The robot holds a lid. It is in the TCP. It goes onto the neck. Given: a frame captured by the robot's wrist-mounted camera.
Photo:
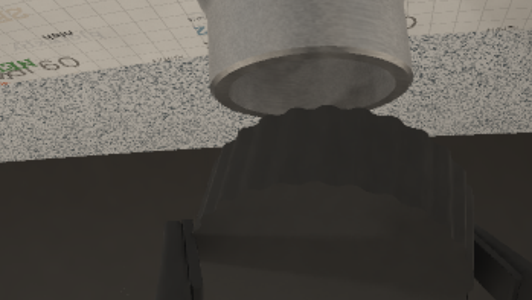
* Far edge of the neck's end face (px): (315, 119)
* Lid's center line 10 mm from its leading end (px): (333, 255)

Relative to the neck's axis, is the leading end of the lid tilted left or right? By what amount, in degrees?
9° right

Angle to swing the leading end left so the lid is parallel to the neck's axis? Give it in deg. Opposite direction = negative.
9
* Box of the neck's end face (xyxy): [214, 52, 409, 119]
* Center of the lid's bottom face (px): (340, 205)
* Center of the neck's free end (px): (312, 90)

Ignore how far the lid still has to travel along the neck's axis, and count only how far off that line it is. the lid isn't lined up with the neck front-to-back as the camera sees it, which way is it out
forward, toward the camera

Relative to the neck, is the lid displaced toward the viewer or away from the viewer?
Toward the viewer
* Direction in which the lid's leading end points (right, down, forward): [0.29, -0.77, 0.58]
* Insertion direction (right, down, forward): [0.00, -0.99, 0.17]

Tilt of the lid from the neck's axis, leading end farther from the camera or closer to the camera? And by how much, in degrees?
30° farther

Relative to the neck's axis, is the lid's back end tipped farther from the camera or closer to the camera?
Closer
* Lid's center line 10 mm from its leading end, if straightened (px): (343, 267)
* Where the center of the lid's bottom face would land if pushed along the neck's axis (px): (331, 82)
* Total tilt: 32°
